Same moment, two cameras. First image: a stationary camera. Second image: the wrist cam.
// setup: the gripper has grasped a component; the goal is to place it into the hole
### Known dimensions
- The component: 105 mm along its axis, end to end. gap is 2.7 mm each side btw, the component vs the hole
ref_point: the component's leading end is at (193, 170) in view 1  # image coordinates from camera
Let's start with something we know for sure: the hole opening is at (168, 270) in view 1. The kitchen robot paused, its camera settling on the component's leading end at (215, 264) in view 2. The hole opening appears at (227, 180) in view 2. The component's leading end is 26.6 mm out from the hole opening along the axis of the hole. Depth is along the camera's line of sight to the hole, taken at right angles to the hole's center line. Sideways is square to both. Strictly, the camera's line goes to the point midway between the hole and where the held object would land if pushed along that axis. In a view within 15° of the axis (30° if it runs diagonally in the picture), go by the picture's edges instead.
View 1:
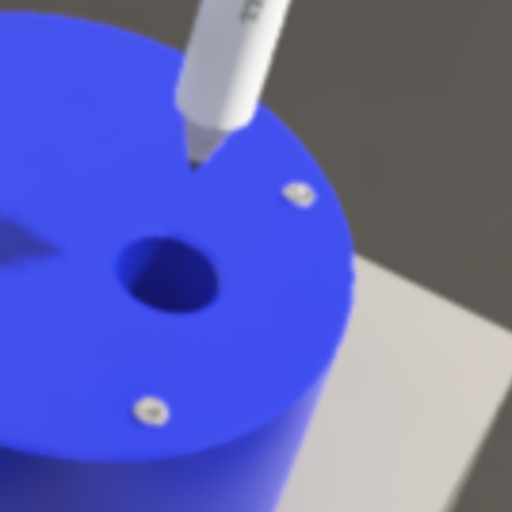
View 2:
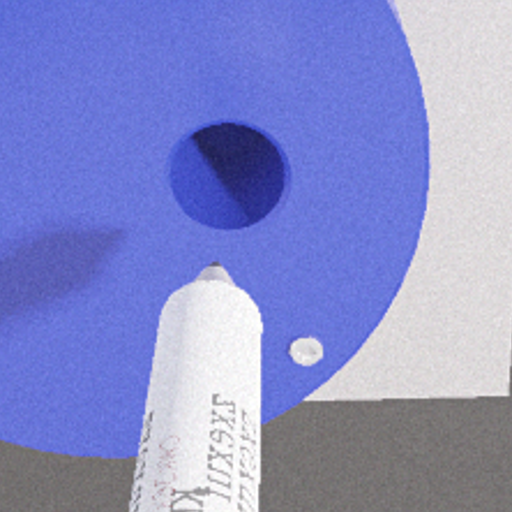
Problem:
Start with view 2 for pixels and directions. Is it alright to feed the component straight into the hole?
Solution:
Yes. It's lined up and straight, so guide it straight in.
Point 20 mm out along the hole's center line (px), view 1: (191, 195)
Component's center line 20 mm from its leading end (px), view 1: (218, 87)
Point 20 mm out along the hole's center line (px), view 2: (222, 237)
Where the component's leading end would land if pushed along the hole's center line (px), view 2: (222, 185)
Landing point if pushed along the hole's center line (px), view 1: (162, 271)
